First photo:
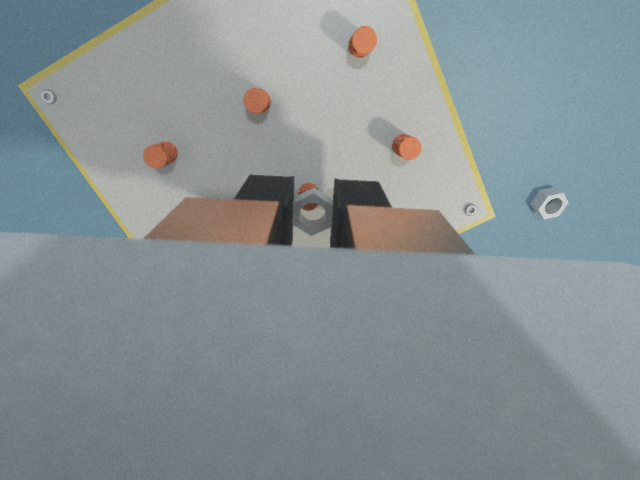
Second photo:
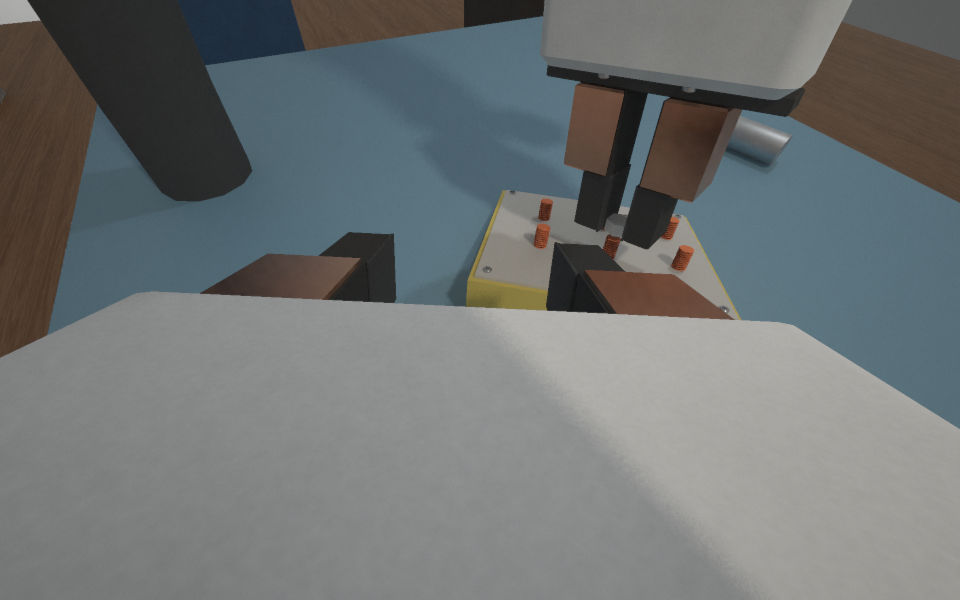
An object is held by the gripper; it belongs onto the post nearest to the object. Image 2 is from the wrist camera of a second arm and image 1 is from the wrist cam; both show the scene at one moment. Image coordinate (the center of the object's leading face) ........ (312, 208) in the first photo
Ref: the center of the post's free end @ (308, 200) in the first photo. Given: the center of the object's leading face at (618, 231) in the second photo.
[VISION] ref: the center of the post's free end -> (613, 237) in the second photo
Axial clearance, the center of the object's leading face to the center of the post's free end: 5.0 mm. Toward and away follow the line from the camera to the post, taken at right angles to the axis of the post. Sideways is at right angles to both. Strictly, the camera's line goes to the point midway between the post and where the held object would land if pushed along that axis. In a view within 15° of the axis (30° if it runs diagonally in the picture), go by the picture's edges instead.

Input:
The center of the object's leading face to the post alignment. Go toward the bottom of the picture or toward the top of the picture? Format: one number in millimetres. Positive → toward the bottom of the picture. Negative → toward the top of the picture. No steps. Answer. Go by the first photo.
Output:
-1.5

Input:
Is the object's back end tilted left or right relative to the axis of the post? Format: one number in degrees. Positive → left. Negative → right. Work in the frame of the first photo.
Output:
1
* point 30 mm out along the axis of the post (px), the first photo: (307, 226)
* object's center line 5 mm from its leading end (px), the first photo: (312, 213)
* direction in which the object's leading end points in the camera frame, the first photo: [0.00, -0.41, 0.91]
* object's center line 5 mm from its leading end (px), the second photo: (620, 222)
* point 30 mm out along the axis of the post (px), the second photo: (631, 184)
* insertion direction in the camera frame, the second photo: [-0.07, 0.79, 0.61]
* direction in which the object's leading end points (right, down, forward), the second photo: [-0.01, 0.76, 0.65]
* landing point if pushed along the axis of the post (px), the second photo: (615, 239)
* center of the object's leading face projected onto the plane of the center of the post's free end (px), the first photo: (312, 204)

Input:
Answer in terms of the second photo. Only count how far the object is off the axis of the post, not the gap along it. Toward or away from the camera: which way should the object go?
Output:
Away from the camera

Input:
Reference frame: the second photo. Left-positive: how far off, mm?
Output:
-1.1 mm
